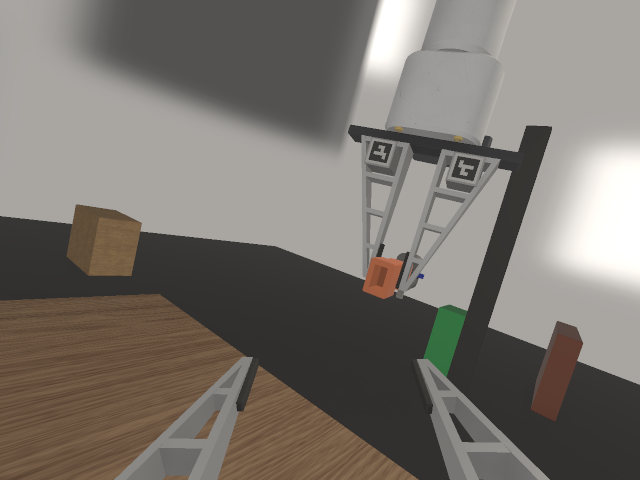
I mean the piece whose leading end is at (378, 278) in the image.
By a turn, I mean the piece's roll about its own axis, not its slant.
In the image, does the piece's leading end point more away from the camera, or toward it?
toward

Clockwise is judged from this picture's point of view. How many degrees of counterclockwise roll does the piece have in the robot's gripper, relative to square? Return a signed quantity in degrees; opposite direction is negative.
0
